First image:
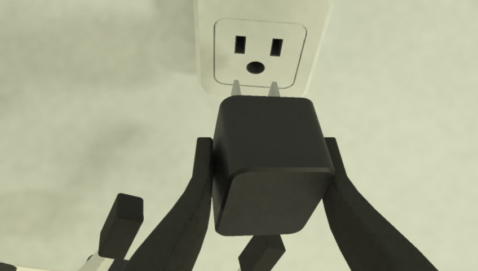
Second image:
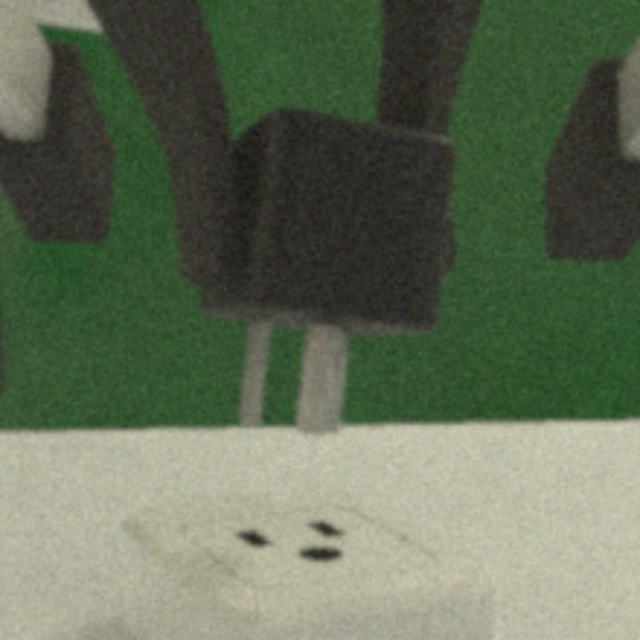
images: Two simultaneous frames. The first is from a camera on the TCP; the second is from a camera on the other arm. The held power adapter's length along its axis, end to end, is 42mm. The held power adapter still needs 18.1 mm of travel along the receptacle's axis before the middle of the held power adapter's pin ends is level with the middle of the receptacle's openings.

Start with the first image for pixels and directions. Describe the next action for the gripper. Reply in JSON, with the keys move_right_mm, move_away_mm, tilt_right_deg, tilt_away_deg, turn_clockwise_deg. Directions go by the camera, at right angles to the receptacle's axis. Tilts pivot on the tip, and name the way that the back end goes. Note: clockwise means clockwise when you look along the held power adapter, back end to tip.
{"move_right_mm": 1.7, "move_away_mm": -1.2, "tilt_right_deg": -10, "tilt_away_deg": 6, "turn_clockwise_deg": -7}
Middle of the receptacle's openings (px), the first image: (257, 56)
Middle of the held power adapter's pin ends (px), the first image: (250, 98)
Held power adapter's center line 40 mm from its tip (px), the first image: (270, 201)
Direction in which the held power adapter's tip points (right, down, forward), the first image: [-0.12, -0.77, 0.63]
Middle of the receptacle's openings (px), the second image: (304, 542)
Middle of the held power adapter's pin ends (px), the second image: (299, 431)
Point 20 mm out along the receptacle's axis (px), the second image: (305, 416)
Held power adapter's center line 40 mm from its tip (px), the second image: (328, 160)
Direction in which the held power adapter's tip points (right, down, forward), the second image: [-0.11, 0.99, 0.06]
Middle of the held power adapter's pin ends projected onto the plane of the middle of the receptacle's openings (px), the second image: (298, 546)
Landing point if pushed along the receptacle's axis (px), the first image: (252, 58)
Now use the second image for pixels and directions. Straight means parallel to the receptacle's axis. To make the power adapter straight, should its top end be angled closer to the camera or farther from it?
It should be angled closer to the camera.
